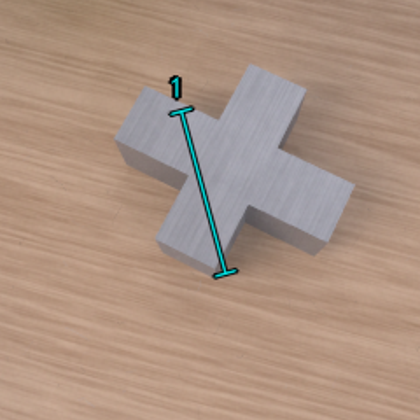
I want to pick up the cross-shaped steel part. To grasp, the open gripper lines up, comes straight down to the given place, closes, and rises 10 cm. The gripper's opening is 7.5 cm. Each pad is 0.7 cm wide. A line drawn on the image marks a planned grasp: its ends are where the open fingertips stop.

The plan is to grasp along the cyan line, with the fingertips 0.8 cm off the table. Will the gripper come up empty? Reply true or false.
false
